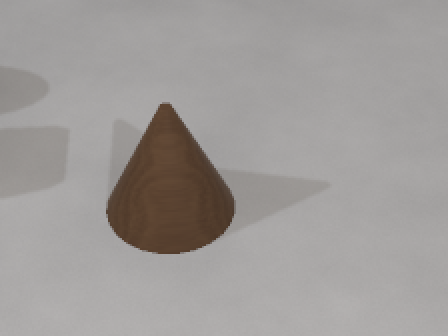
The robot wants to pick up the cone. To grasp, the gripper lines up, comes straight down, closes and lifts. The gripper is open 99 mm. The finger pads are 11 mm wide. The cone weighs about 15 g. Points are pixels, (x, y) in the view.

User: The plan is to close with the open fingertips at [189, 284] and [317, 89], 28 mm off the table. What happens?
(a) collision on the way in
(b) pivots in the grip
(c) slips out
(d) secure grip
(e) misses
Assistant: e
